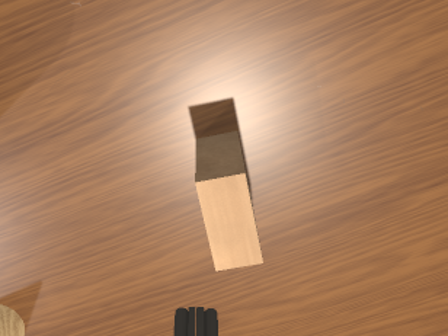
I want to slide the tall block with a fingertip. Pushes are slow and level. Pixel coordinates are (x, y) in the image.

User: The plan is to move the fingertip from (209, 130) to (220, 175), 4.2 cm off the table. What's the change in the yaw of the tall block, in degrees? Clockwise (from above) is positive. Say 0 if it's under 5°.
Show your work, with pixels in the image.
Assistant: In the image, it goes mostly down.
The center of mass is at (227, 196). Projected to the push's height, it's at (228, 204).
The push's line passes through the center of mass.
Pushing down, through the center of mass, slides it with almost no turn.
Answer: 0
